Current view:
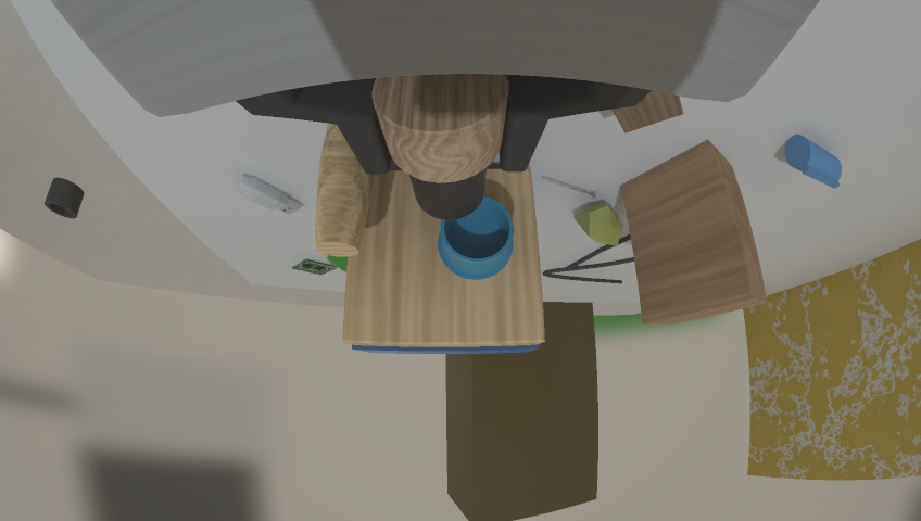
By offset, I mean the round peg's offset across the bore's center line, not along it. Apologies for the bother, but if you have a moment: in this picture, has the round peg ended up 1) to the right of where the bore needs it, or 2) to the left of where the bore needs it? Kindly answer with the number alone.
2

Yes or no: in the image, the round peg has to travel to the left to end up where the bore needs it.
No

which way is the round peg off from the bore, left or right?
left

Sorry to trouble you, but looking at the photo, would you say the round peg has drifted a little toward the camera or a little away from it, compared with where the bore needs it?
away
